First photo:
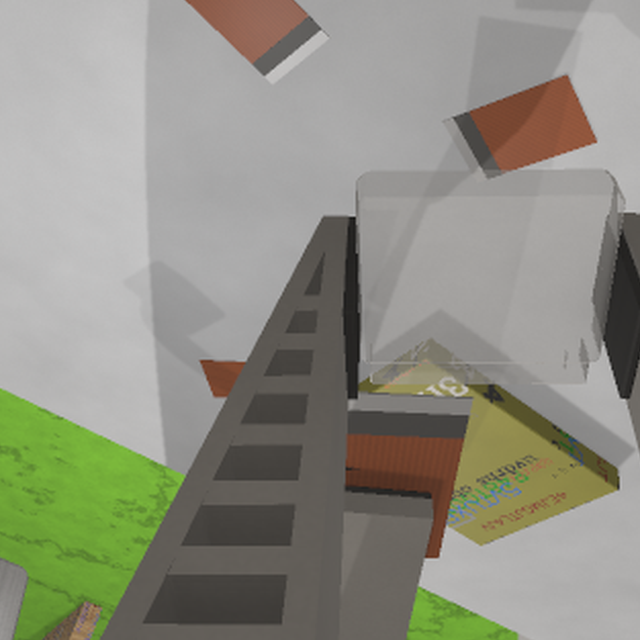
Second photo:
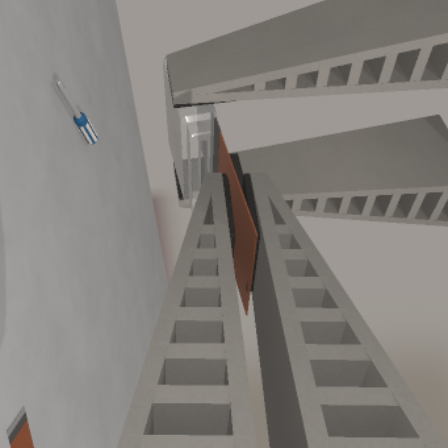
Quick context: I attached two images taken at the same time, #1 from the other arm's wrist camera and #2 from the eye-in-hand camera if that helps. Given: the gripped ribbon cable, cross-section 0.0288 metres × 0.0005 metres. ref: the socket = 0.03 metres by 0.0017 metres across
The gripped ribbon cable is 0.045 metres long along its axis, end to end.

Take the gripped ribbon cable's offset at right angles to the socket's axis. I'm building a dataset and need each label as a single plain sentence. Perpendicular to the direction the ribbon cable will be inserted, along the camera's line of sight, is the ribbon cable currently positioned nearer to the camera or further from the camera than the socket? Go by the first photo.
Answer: It is positioned nearer to the camera.
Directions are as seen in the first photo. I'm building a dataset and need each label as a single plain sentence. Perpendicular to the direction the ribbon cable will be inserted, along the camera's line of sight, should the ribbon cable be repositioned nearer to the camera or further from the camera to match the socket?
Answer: It should be repositioned further from the camera.
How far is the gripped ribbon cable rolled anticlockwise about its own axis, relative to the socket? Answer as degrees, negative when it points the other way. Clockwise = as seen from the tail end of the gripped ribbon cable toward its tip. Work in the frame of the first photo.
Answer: -2
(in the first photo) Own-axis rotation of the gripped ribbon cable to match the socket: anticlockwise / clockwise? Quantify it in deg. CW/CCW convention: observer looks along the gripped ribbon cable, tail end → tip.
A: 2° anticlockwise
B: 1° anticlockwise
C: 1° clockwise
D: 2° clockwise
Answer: A
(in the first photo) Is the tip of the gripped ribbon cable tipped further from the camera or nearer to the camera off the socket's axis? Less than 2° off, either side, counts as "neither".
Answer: neither
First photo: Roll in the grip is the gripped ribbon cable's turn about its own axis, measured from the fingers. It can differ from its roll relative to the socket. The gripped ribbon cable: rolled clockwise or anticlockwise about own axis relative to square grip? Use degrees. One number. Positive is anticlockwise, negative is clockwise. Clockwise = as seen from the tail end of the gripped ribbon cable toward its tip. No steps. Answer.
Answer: 1
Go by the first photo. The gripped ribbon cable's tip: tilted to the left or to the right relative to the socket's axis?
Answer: Right
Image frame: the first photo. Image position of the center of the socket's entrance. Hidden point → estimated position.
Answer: (476, 370)
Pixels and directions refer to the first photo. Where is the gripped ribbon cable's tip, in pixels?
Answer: (391, 394)
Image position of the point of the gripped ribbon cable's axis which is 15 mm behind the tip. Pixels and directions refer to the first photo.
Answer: (383, 453)
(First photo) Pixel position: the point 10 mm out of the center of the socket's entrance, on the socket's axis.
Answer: (473, 414)
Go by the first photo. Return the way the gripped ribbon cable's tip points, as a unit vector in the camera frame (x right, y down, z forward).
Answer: [0.09, -0.80, -0.59]
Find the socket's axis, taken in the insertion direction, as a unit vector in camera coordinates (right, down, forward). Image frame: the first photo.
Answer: [-0.02, -0.82, -0.57]
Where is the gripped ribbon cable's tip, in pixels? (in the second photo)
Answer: (210, 152)
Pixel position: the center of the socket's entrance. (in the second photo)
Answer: (204, 177)
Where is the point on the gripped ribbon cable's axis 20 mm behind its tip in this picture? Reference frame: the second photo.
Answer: (226, 201)
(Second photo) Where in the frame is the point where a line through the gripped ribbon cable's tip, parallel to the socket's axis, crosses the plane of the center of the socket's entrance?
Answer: (207, 141)
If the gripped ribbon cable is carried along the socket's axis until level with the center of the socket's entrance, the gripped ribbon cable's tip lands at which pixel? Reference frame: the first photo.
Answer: (391, 374)
